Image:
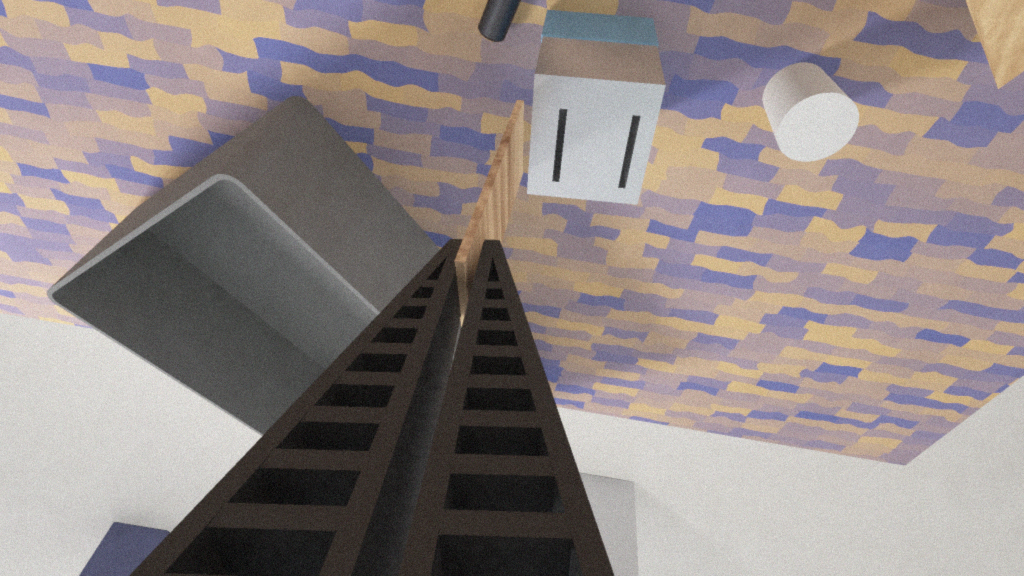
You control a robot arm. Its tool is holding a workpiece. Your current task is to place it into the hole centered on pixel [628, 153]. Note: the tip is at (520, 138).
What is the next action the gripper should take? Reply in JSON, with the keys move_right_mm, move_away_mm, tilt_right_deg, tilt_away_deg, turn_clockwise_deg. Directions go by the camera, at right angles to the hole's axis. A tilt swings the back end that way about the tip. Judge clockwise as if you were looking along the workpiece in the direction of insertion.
{"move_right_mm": 38.4, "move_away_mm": 4.3, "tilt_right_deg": 4, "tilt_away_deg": -1, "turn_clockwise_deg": 2}
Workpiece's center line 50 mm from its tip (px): (490, 224)
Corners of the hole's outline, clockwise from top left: (632, 115), (640, 115), (625, 188), (617, 187)
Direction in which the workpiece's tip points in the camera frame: [0.17, -0.69, 0.71]
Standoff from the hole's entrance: 0.4 mm
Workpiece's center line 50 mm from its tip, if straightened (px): (501, 223)
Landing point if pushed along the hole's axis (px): (520, 137)
